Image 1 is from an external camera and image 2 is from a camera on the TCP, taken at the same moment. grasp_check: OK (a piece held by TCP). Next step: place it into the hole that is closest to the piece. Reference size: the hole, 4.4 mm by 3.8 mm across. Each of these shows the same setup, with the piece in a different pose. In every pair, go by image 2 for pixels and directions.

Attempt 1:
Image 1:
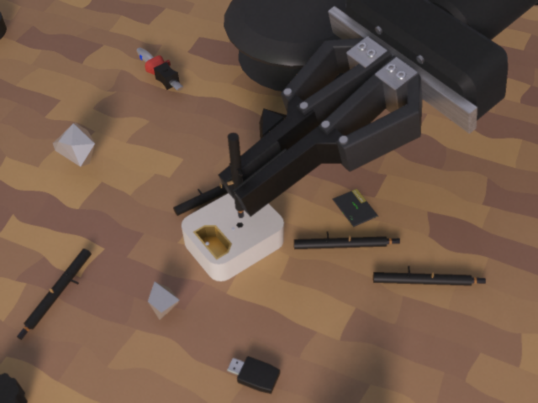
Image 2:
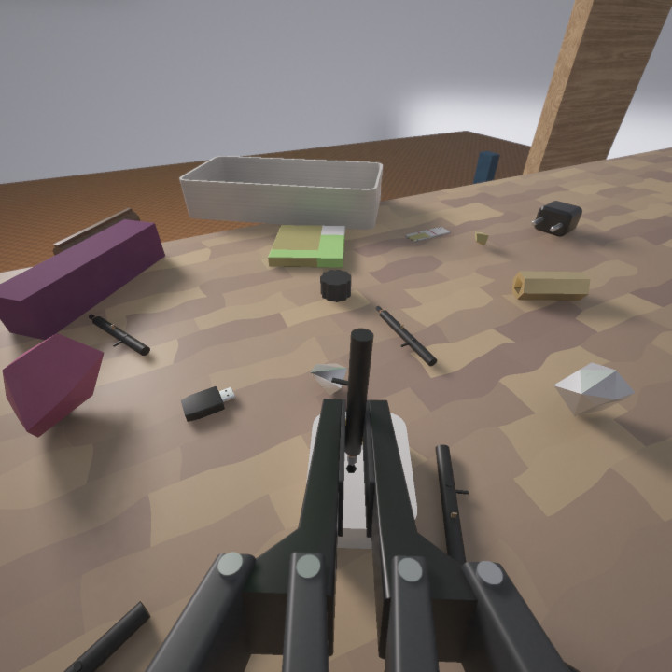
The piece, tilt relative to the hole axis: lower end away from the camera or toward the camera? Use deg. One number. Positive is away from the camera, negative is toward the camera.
0

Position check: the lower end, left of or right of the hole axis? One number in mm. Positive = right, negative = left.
0.1

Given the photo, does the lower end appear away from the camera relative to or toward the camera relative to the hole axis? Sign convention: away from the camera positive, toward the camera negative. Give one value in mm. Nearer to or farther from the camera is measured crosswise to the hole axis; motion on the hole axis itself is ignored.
-1.3

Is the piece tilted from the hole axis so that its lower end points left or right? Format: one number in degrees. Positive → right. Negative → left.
-1
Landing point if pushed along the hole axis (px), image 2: (351, 471)
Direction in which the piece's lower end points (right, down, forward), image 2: [-0.03, 0.78, 0.63]
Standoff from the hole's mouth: 7.2 mm

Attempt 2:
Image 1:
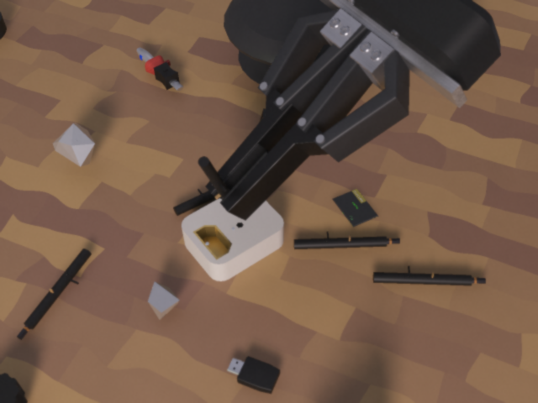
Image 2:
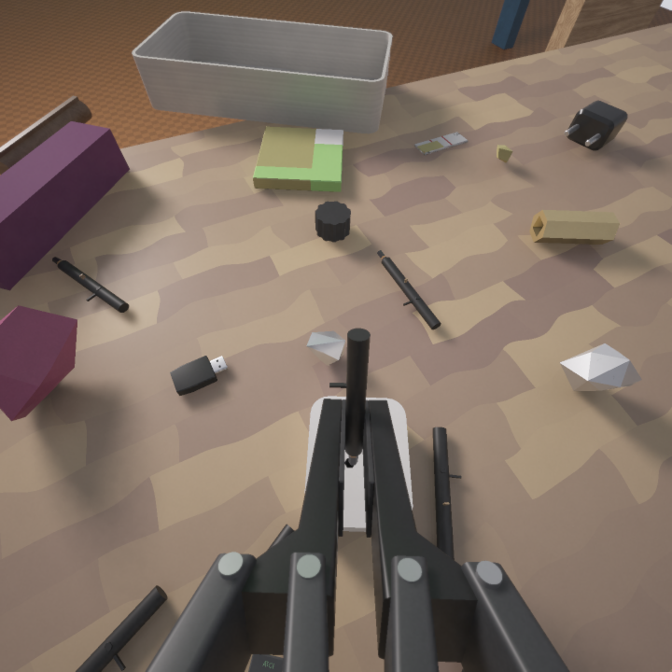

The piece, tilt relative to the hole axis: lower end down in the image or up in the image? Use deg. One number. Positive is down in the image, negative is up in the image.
18

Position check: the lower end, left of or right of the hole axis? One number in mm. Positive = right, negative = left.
0.9

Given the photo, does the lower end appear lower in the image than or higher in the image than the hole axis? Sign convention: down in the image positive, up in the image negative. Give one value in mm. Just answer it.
1.2

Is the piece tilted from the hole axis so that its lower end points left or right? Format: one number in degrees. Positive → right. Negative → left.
2
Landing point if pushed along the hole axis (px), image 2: (352, 466)
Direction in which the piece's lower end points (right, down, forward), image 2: [0.00, 0.78, 0.63]
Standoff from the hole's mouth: 7.4 mm

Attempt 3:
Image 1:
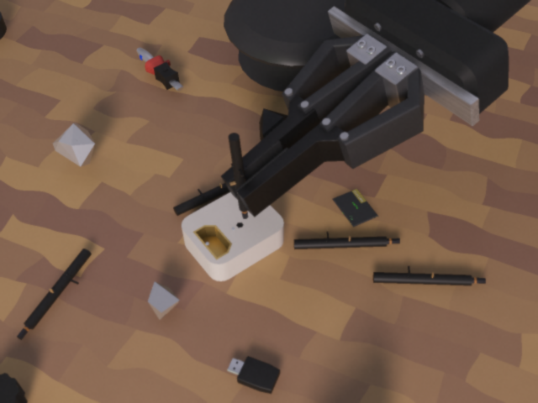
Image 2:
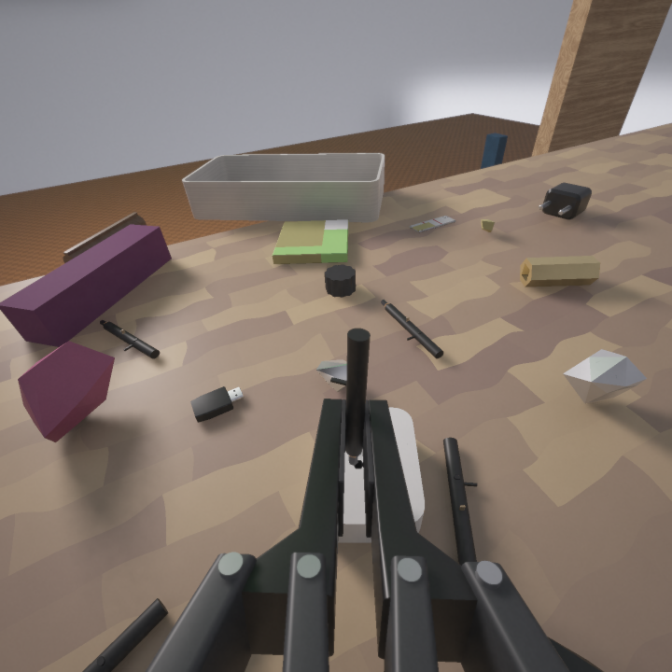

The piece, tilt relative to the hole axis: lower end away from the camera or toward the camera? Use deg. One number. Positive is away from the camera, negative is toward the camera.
-1

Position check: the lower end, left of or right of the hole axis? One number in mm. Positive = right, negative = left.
-2.1

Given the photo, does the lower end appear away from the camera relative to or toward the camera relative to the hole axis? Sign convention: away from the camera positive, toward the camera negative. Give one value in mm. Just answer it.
-2.9

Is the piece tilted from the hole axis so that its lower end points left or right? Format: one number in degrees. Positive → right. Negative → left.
-3
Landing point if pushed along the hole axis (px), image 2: (353, 471)
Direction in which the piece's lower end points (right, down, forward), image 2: [0.00, 0.78, 0.63]
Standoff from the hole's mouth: 7.2 mm

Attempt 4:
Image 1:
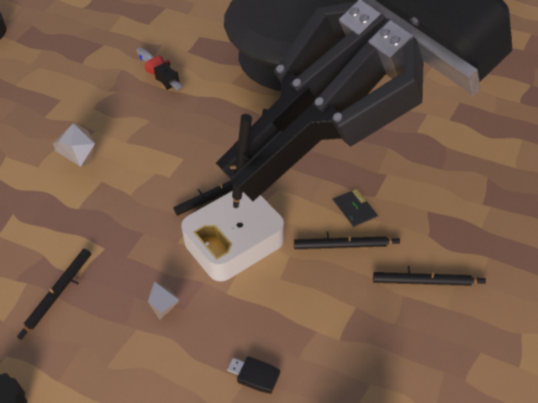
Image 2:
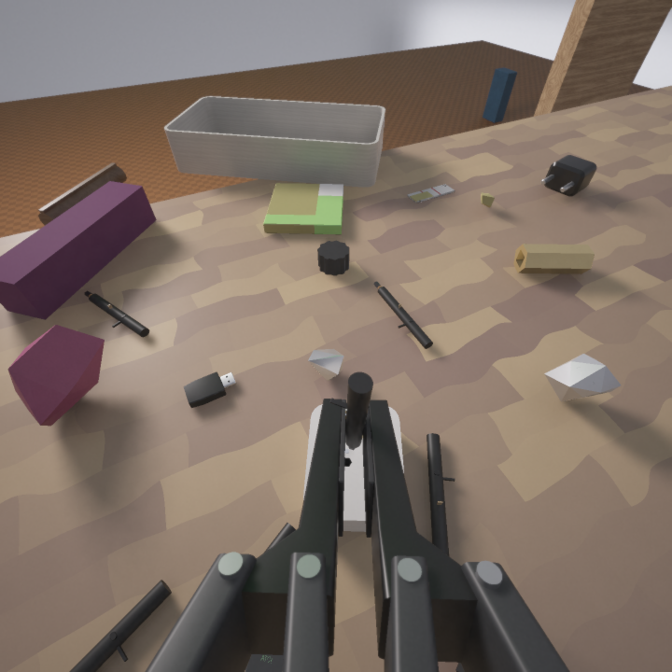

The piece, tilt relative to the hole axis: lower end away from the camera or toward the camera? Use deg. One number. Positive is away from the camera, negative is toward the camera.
10

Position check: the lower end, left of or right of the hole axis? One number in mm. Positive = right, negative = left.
2.0

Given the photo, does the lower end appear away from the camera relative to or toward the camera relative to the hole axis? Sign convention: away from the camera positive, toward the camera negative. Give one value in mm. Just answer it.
0.6

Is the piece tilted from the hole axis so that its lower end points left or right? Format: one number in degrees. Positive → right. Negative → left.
-1
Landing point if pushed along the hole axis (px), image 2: (351, 461)
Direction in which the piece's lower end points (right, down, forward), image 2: [0.00, 0.52, 0.86]
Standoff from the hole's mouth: 15.7 mm

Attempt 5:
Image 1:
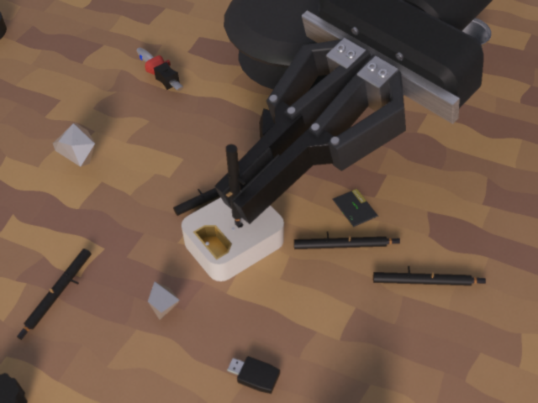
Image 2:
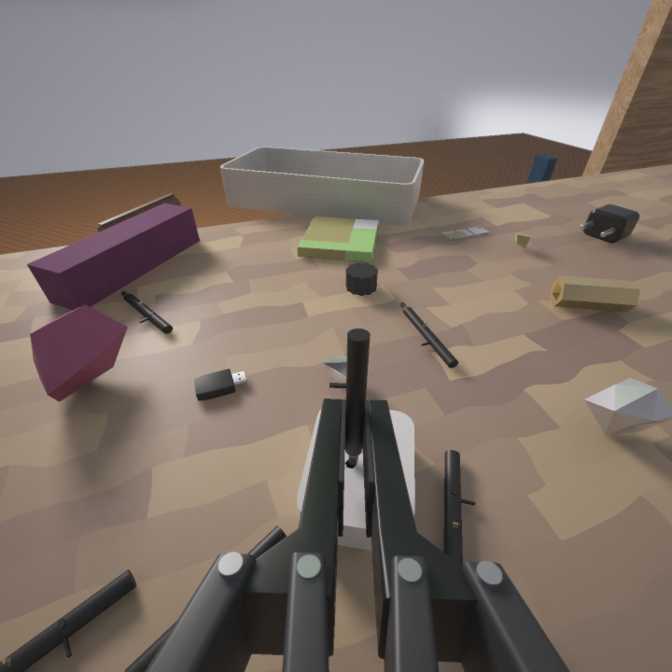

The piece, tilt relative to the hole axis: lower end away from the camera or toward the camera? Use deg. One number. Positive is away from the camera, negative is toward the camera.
0

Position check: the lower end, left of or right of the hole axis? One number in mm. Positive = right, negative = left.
0.9

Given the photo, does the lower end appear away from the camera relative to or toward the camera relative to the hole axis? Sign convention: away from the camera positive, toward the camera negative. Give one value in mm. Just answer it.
0.7

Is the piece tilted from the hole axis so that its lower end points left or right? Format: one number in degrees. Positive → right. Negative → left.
0
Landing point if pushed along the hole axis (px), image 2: (353, 462)
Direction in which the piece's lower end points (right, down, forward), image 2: [0.00, 0.78, 0.63]
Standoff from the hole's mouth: 0.6 mm

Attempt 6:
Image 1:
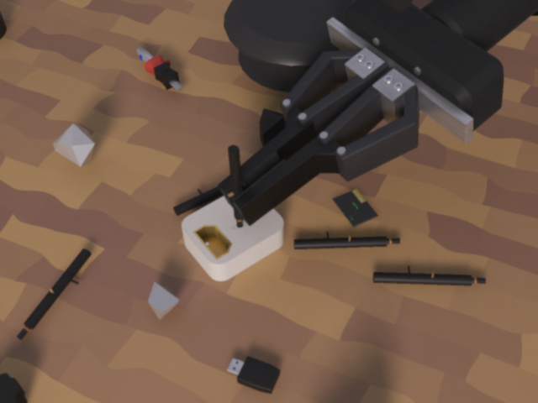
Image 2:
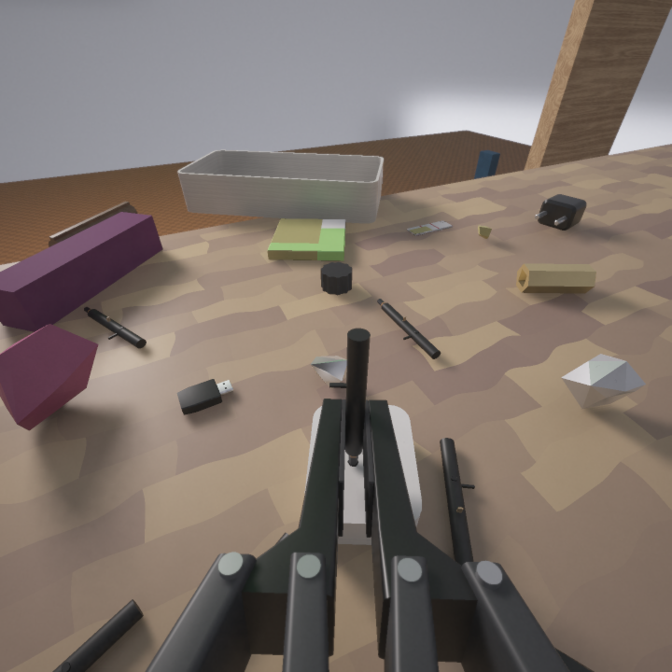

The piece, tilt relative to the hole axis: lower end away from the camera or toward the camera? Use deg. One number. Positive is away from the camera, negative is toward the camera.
0

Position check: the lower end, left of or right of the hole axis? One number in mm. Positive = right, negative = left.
0.0

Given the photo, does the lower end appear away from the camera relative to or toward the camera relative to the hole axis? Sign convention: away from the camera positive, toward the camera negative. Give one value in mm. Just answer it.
0.0

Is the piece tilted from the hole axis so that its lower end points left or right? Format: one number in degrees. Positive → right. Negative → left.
0
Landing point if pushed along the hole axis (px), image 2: (353, 461)
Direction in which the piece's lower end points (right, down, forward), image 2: [0.00, 0.78, 0.63]
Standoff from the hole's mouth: 0.2 mm
